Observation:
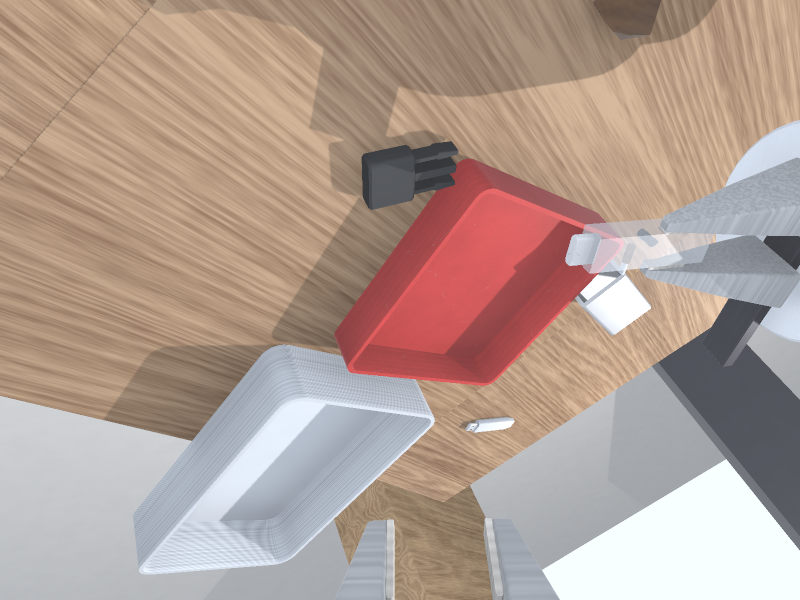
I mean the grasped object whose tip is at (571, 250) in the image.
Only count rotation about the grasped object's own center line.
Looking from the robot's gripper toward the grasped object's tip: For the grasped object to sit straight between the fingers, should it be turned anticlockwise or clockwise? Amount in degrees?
Anticlockwise, 5 degrees
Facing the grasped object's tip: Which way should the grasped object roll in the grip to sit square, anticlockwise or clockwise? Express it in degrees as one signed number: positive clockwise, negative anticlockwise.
5
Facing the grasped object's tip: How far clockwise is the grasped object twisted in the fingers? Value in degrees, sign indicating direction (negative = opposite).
-5
